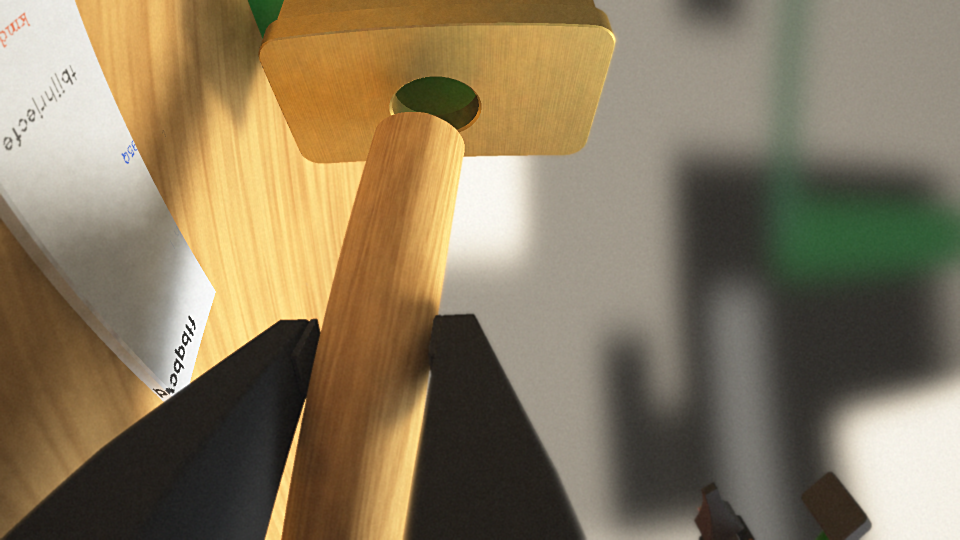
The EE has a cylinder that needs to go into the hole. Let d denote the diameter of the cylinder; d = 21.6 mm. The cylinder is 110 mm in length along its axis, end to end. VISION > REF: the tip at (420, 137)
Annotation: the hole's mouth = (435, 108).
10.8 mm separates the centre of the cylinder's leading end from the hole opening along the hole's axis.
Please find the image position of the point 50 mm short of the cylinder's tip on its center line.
(377, 339)
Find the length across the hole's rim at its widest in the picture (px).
87 px
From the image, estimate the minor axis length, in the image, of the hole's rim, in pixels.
57 px
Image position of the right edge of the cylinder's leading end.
(457, 142)
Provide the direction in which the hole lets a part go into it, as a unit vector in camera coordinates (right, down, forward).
[-0.04, -0.91, 0.41]
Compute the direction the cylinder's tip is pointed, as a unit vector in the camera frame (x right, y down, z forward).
[0.11, -0.88, 0.46]
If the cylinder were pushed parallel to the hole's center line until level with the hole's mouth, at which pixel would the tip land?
(421, 103)
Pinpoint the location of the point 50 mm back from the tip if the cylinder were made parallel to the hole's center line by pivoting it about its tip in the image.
(417, 345)
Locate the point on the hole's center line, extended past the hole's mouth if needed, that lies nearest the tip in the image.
(435, 142)
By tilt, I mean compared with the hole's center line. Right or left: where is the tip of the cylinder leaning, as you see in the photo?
right
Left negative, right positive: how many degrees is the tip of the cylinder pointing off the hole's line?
9°
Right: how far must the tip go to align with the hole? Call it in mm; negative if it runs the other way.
+3.4
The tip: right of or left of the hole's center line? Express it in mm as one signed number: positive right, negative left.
-3.4
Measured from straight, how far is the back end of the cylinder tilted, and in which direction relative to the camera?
2°, toward the camera
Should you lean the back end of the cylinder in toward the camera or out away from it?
away
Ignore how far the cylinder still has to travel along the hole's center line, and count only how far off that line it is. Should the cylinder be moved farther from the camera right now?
Yes
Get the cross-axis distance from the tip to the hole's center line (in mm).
3.9 mm
